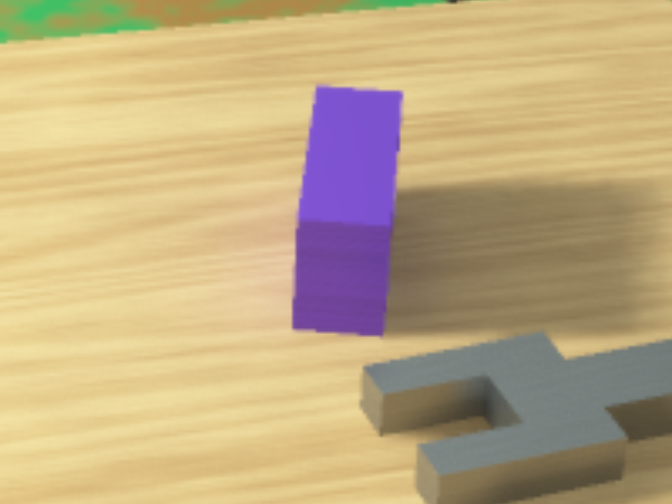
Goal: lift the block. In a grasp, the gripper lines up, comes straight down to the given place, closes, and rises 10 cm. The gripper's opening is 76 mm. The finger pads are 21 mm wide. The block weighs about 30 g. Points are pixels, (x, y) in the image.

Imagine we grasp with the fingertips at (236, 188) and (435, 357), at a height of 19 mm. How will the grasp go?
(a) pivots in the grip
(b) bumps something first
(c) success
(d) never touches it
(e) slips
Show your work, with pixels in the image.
Way in: clear.
The fingers overlap it by 10 mm from their tips.
They meet a corner or a slope.
That's too steep for friction to hold.
Answer: e
